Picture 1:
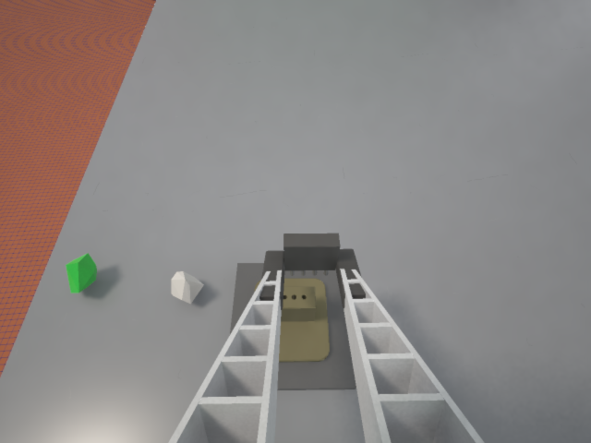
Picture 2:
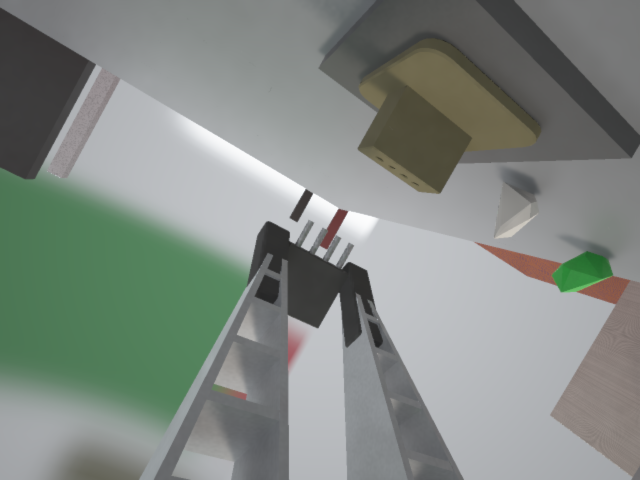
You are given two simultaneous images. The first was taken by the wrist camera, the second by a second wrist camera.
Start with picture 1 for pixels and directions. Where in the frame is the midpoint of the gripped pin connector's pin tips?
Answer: (309, 273)
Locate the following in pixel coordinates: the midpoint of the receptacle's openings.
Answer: (289, 297)
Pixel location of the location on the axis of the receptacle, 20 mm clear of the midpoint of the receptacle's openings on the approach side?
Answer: (288, 280)
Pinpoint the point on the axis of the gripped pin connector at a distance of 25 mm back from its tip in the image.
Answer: (311, 244)
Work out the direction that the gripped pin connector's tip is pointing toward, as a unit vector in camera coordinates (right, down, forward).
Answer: [0.00, 0.59, 0.81]
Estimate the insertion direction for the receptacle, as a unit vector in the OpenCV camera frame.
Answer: [0.00, 0.59, 0.81]
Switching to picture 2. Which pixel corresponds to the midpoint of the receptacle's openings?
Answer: (397, 171)
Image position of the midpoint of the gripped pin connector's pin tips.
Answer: (332, 232)
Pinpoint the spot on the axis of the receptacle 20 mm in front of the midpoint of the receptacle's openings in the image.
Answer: (366, 226)
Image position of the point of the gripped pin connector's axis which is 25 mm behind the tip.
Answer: (292, 302)
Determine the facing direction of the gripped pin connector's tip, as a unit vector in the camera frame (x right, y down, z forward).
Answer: [0.49, -0.87, -0.03]
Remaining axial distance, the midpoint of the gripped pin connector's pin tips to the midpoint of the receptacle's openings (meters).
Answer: 0.027 m
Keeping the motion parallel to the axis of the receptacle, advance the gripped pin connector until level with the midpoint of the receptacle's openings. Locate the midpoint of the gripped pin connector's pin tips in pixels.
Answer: (375, 156)
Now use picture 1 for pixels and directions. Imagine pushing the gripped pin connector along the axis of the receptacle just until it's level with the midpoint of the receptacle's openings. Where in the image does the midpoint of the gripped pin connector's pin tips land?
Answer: (307, 297)
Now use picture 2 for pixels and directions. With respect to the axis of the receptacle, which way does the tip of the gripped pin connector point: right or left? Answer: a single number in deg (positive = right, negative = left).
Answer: 0
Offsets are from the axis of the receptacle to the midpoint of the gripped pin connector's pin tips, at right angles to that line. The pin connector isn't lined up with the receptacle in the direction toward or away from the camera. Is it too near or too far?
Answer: Too near
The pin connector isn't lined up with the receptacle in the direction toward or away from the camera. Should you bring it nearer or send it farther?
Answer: Farther
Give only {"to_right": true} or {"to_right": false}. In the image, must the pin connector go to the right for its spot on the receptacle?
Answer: {"to_right": true}
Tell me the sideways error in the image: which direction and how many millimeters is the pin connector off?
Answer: Left, 8 mm
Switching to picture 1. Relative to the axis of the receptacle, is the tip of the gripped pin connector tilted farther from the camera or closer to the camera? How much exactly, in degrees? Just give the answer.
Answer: 0 degrees
